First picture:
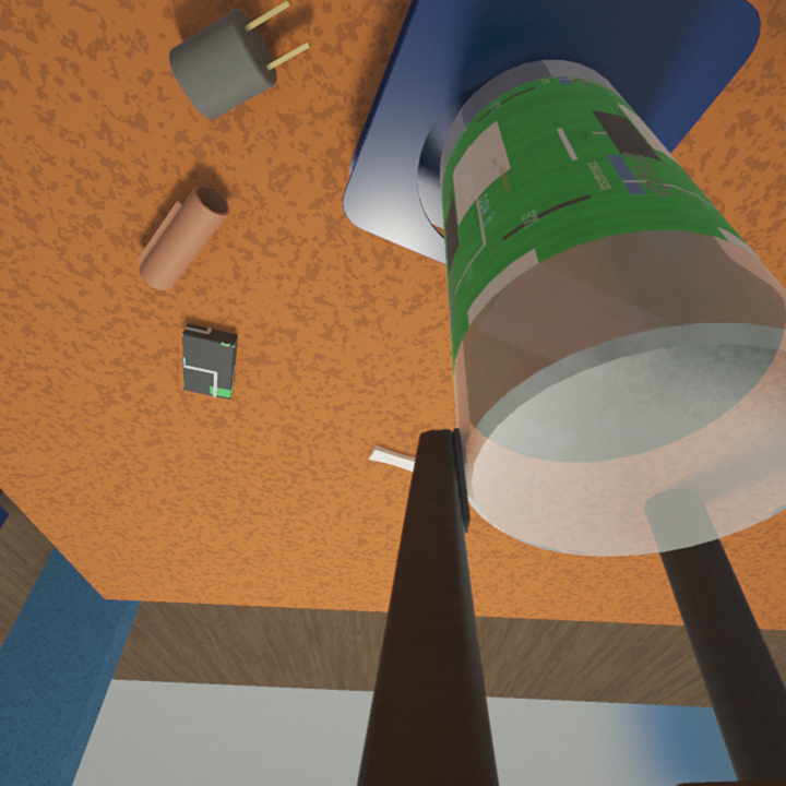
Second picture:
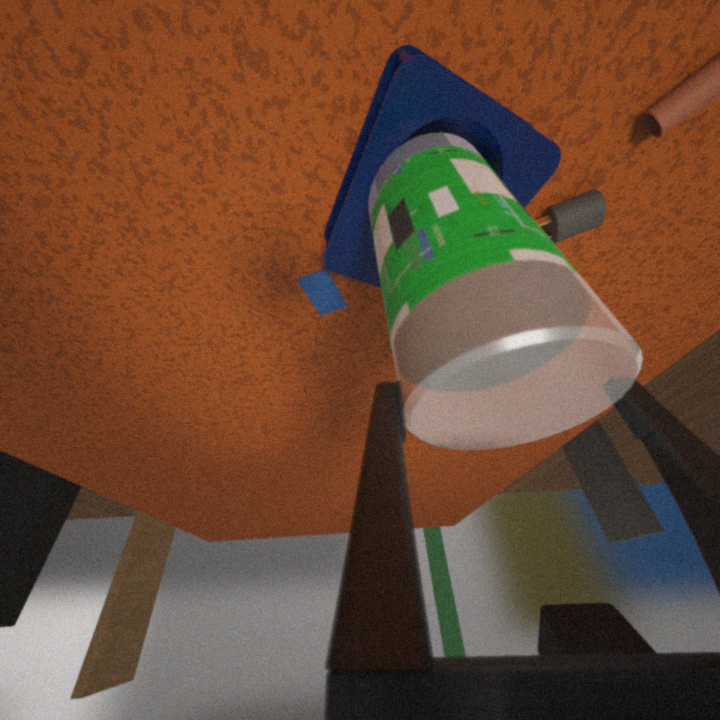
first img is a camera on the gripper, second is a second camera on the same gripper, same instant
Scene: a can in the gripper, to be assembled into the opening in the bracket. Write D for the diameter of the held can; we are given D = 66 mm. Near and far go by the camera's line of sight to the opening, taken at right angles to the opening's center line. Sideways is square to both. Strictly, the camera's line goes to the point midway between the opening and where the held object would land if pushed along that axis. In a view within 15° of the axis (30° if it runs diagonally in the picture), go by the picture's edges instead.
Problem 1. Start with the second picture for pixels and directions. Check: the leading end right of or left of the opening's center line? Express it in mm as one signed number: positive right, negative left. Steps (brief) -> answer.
Leading end at (425, 200), opening at (440, 191)
Gap along the axis ≈ 0.1 mm
Pushed straight in, it lands at (425, 200)
Its miss has a component of 17.4 px left
Scale that way ≈ 1.95 px/mm
Offset = 17.4 / 1.95 = 8.9 mm
Answer: -8.9
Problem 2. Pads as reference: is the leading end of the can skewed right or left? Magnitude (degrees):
3° left
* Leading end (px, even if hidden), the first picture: (531, 164)
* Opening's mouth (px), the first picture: (508, 177)
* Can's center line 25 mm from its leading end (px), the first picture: (543, 195)
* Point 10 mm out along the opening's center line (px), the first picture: (512, 189)
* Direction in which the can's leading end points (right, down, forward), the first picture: [0.04, -0.72, 0.69]
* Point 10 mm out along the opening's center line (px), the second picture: (444, 199)
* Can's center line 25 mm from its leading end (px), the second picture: (435, 222)
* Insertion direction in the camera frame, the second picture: [-0.06, -0.78, 0.62]
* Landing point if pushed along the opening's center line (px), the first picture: (531, 164)
